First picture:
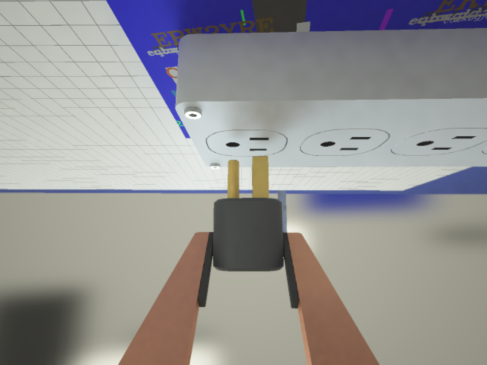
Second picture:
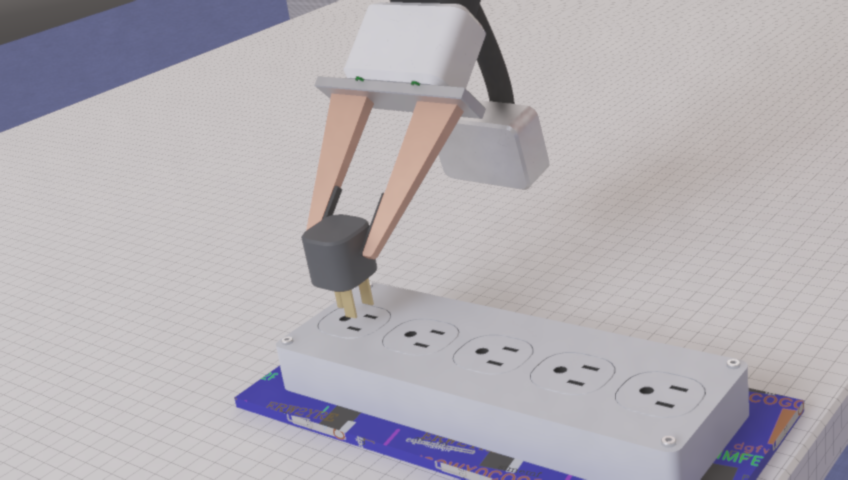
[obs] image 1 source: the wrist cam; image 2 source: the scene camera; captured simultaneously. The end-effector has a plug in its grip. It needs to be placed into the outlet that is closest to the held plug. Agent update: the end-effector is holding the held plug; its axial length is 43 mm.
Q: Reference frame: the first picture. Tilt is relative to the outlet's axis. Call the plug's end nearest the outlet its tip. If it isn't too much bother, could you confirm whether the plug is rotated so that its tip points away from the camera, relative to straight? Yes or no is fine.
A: No
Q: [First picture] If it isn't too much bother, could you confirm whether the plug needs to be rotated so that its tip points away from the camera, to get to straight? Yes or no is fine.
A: Yes
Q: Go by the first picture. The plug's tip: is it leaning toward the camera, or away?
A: toward
